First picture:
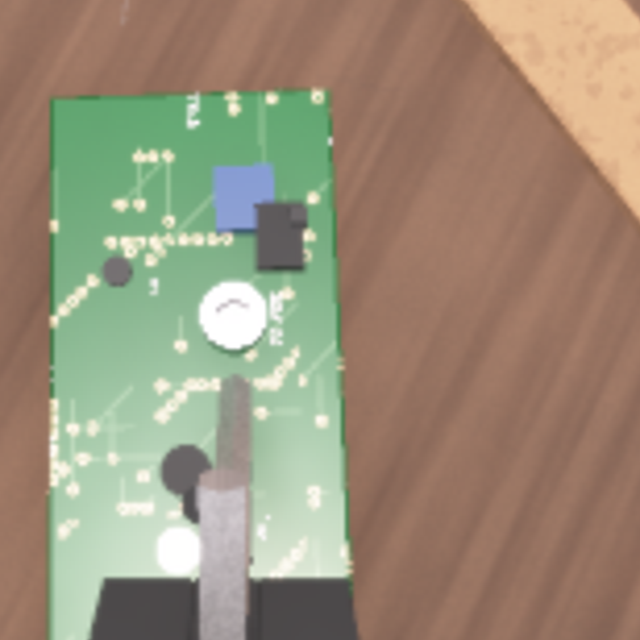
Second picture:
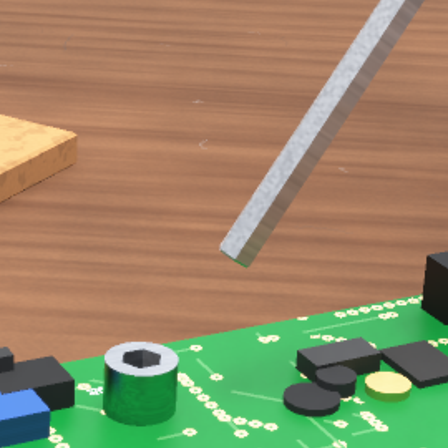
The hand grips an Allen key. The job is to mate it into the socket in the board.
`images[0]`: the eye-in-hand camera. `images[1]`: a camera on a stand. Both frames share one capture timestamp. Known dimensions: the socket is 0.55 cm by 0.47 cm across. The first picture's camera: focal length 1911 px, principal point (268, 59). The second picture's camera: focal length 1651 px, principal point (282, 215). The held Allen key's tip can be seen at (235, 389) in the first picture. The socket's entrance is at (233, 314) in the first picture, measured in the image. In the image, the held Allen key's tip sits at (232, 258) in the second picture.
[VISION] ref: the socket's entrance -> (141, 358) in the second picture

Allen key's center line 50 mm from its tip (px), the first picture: (228, 586)
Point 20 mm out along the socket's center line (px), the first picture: (230, 287)
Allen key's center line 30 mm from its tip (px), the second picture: (363, 59)
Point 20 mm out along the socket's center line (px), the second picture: (148, 211)
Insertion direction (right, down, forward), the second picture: [-0.07, 0.92, 0.38]
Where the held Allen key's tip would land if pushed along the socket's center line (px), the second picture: (227, 341)
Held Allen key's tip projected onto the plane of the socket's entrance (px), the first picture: (237, 401)
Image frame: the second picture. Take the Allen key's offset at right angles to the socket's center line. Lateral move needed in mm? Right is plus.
-11 mm
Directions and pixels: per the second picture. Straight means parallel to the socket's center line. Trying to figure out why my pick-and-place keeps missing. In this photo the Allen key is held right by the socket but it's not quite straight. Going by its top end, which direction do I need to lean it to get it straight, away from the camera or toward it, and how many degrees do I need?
Toward the camera, 17°
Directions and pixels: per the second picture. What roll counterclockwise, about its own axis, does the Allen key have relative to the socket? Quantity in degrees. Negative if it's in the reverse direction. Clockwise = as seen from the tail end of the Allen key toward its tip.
-2
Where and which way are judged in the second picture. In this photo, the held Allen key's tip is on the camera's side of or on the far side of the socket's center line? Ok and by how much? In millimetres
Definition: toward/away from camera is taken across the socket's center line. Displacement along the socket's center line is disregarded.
Far side, 6 mm
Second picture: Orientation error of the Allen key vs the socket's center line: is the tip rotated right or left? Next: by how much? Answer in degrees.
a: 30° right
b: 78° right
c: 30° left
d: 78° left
c
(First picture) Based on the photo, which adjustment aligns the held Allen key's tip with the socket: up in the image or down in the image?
Up
